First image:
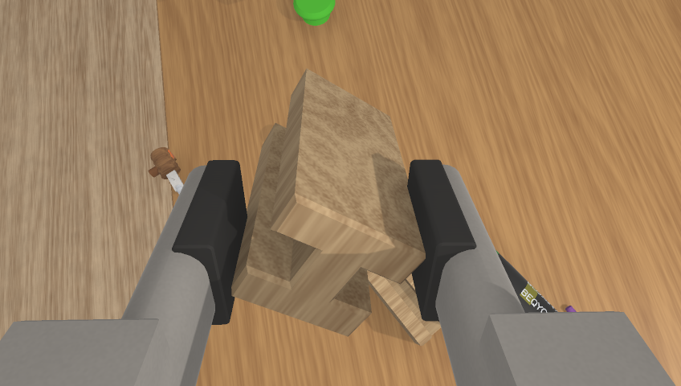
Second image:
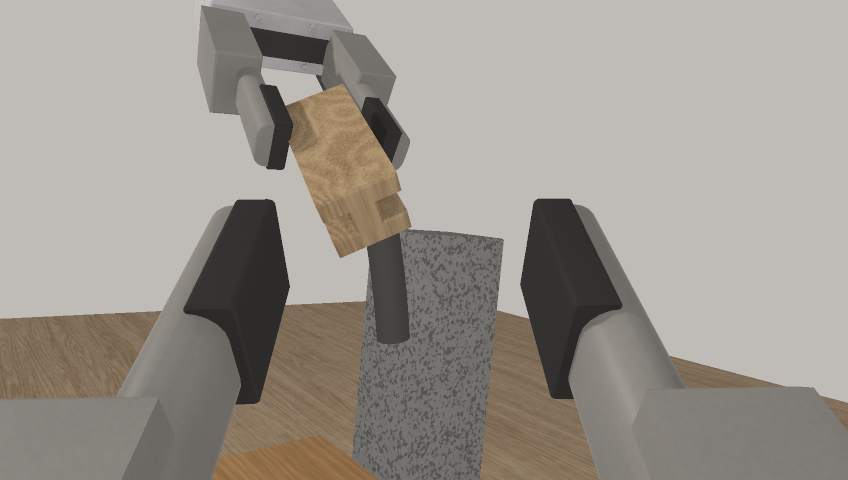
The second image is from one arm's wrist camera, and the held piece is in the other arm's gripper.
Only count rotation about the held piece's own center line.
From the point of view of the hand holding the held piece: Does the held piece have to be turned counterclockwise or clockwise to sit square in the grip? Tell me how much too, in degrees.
Counterclockwise, 31 deg
